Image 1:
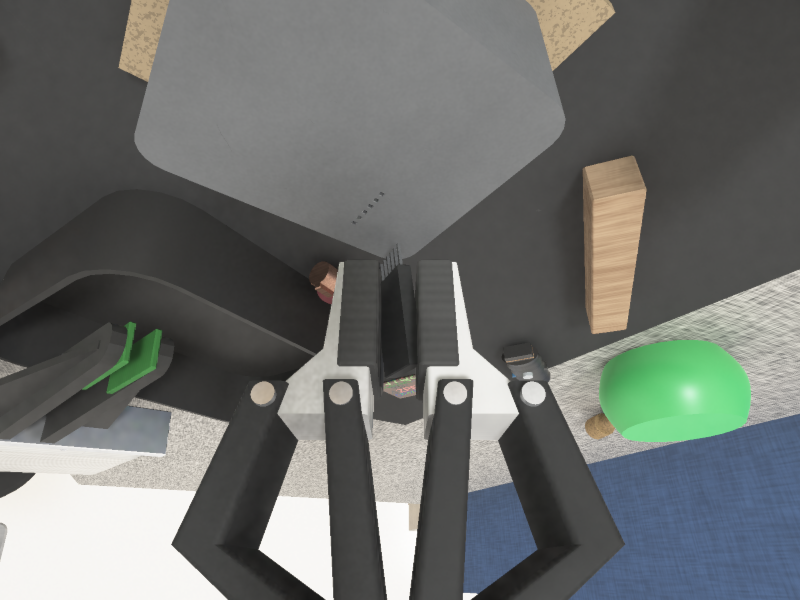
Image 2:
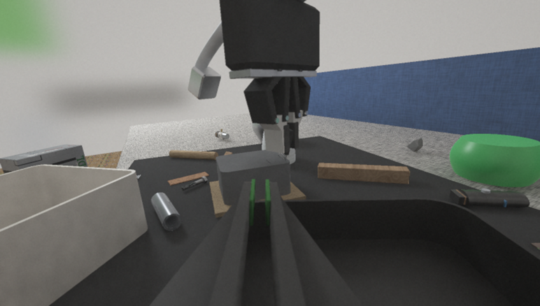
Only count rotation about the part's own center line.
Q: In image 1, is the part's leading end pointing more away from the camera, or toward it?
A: away

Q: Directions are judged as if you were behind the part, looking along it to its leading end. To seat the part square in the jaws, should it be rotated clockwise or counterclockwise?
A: counterclockwise

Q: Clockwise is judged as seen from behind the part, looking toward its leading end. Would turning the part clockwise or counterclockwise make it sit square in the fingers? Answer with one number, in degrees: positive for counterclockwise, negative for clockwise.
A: 22

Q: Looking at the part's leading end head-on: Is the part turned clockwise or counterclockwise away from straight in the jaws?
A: counterclockwise
